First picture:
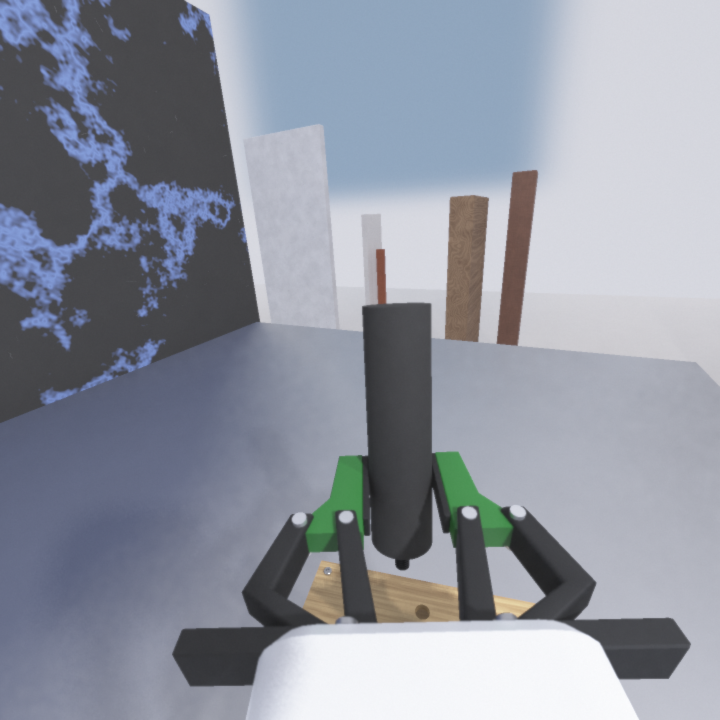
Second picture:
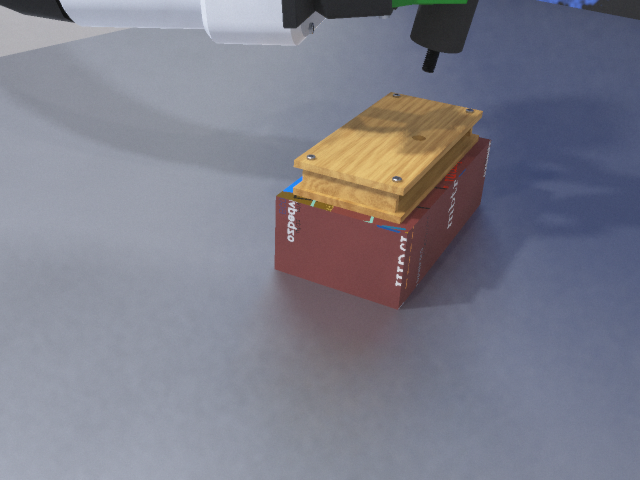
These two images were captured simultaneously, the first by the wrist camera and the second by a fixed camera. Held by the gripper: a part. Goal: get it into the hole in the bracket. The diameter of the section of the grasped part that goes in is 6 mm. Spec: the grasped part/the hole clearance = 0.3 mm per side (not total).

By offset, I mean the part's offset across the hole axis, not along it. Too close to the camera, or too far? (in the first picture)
Too close.

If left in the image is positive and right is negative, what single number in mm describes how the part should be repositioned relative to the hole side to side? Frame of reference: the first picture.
-8.5 mm

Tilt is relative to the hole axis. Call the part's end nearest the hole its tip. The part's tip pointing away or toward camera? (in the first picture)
toward
